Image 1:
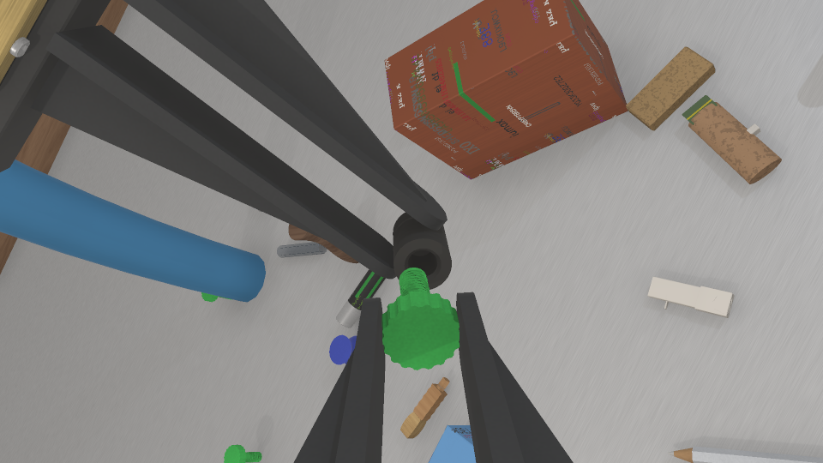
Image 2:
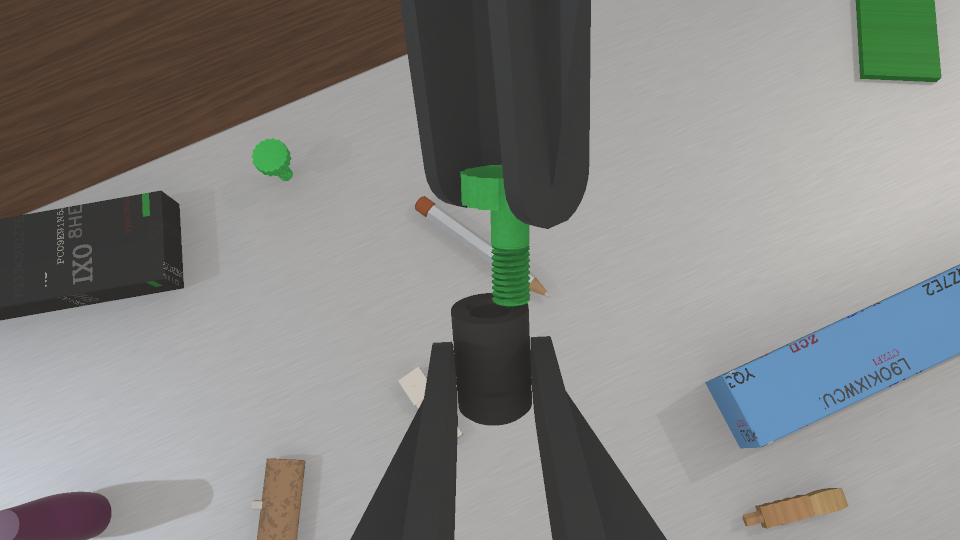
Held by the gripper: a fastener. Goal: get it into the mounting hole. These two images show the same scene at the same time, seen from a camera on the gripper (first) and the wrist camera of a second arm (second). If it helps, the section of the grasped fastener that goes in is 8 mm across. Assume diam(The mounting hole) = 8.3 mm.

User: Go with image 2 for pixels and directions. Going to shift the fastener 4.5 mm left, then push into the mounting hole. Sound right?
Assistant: No. Tilt the fastener's back end 4.3° toward the camera, pivoting on its tip. Then make that move, and guide it straight in.
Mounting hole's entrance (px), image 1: (422, 265)
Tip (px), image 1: (413, 279)
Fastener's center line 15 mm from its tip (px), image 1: (417, 310)
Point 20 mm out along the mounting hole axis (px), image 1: (427, 301)
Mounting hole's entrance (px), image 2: (489, 307)
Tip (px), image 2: (511, 300)
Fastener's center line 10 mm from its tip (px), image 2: (510, 253)
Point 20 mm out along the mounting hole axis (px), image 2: (484, 214)
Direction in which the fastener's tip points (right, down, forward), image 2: [0.03, 0.96, 0.29]
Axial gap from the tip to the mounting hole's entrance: 1.3 mm
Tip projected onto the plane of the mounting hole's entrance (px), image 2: (511, 306)
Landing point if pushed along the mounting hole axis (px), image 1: (412, 276)
